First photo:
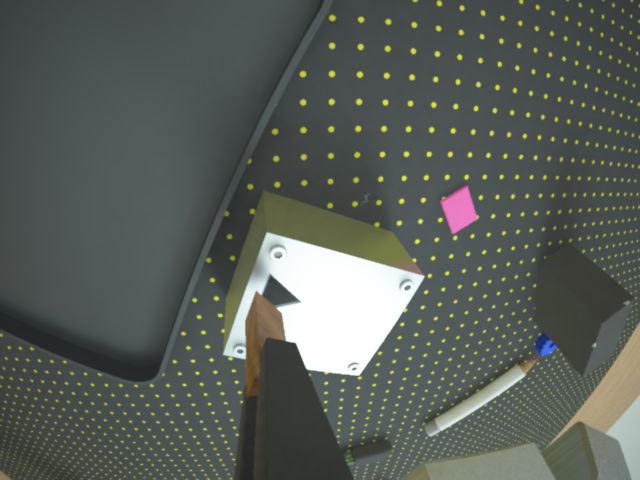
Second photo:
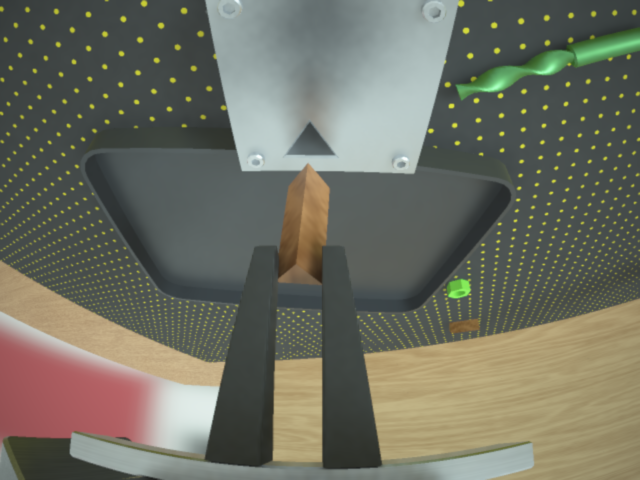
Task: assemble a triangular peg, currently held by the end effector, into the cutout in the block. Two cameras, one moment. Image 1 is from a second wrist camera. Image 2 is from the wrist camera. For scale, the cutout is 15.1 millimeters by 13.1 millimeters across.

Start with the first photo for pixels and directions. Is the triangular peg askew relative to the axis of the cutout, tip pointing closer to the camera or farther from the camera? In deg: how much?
farther, 3 degrees

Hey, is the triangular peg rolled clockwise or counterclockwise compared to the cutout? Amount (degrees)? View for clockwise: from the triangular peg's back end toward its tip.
0 degrees

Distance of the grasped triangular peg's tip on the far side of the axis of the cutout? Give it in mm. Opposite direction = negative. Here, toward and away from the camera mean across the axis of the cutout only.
-2.4

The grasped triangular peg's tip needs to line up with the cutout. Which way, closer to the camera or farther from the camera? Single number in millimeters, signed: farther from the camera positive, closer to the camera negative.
2.4

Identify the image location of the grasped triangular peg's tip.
(261, 308)

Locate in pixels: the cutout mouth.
(275, 296)

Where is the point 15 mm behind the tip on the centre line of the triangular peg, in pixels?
(263, 340)

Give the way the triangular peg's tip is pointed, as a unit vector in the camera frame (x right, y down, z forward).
[-0.18, -0.44, 0.88]

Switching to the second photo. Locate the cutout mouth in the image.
(310, 146)

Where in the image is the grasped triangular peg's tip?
(308, 179)

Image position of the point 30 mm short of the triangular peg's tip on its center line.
(298, 272)

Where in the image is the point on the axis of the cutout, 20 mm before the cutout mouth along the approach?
(307, 198)

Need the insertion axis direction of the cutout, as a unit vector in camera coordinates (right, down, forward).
[0.02, -0.84, 0.54]

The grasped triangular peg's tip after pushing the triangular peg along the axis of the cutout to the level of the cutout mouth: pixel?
(309, 159)

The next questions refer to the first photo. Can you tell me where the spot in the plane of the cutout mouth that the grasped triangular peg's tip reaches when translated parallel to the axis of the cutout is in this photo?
(260, 292)

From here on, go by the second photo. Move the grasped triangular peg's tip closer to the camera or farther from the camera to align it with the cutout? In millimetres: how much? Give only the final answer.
closer, 5.6 mm

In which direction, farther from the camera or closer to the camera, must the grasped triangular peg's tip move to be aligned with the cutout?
closer
